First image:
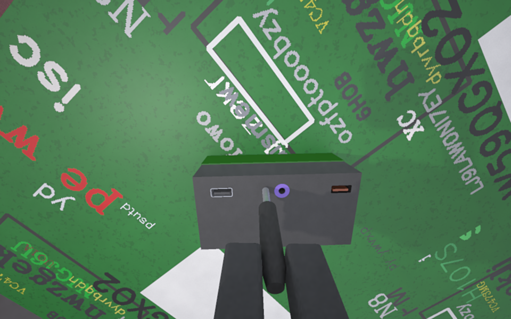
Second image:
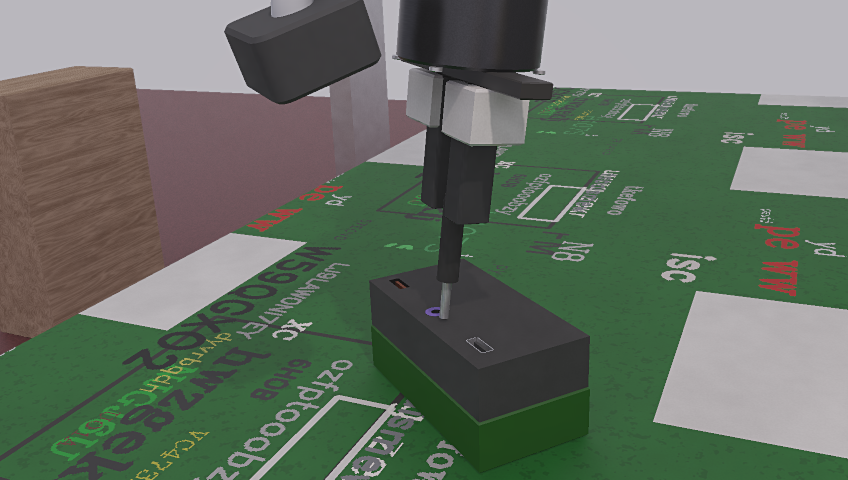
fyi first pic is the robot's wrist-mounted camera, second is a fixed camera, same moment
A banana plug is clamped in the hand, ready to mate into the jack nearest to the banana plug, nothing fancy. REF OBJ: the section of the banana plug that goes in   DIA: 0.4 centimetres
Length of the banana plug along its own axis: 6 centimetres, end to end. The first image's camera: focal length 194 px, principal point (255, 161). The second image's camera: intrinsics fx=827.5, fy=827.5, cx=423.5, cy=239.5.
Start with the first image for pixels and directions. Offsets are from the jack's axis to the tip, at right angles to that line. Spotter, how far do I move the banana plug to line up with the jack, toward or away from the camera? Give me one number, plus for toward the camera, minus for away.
-4 mm
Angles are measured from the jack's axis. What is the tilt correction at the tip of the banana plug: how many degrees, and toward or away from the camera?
6° away from the camera
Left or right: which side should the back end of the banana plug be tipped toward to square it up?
Right
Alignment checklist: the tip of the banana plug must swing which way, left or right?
left
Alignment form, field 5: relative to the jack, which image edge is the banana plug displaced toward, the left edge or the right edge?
Left edge
